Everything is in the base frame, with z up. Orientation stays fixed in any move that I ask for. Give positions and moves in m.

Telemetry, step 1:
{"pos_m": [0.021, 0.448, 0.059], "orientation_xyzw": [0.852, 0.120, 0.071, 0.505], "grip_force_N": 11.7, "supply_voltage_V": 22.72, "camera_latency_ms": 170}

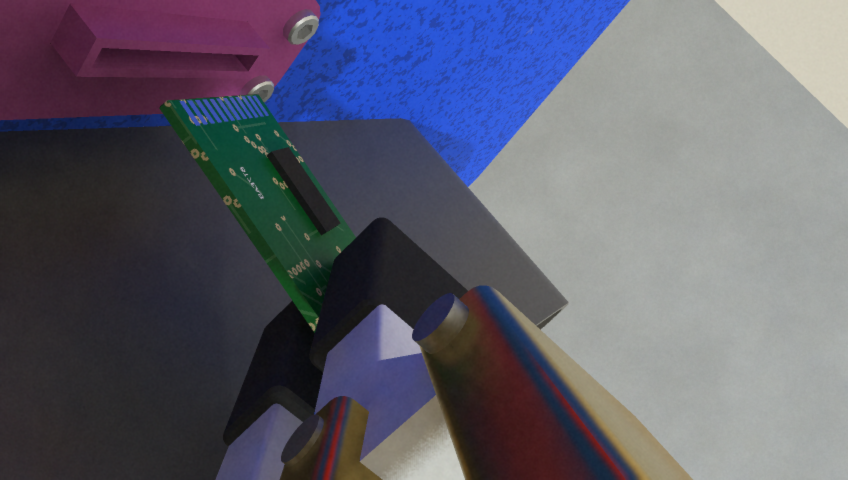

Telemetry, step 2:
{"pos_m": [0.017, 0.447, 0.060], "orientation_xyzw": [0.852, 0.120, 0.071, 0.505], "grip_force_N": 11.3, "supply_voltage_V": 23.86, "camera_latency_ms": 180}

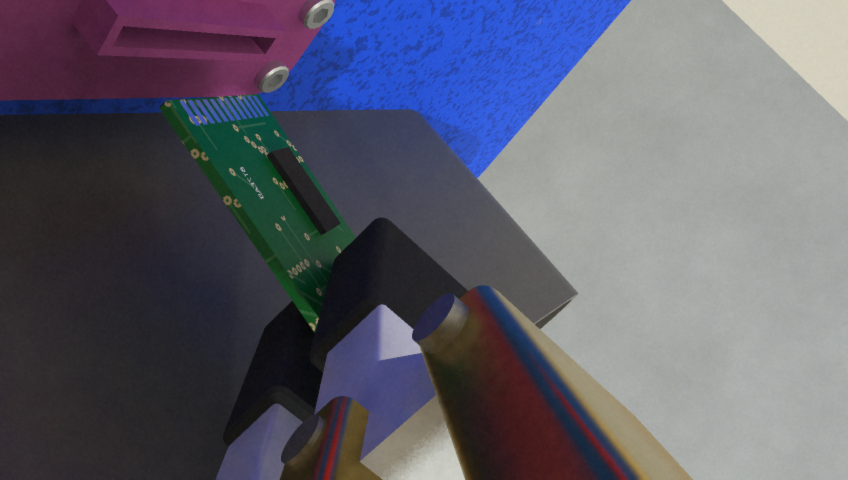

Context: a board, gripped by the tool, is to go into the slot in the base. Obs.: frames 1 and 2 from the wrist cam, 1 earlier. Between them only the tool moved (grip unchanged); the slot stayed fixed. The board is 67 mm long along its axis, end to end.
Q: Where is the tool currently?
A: [0.017, 0.447, 0.060]
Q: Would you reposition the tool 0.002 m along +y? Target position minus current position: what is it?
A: [0.000, 0.002, 0.000]
